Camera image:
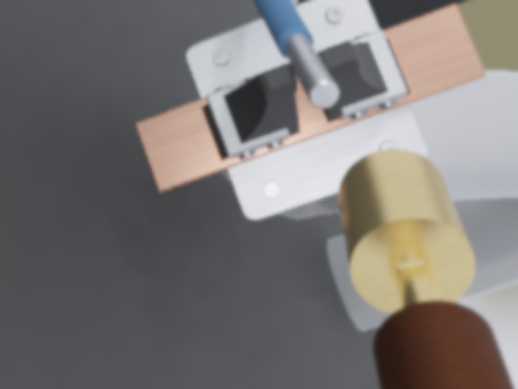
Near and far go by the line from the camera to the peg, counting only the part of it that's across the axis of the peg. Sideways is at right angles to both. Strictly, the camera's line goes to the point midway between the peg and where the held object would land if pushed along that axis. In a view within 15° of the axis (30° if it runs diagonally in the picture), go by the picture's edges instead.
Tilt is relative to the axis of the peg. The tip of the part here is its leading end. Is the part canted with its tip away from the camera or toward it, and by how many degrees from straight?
Tip away from the camera, 6°
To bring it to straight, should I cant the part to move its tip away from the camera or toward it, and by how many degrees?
Tip toward the camera, 6°
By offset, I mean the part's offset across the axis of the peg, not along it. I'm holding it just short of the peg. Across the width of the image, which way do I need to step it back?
To the left.
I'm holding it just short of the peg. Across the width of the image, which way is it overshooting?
To the right.
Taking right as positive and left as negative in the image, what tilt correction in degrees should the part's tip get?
-7°
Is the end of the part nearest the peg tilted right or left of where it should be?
right
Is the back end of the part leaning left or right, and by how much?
Left, 7°
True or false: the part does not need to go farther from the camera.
True
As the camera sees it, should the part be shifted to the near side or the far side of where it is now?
the near side
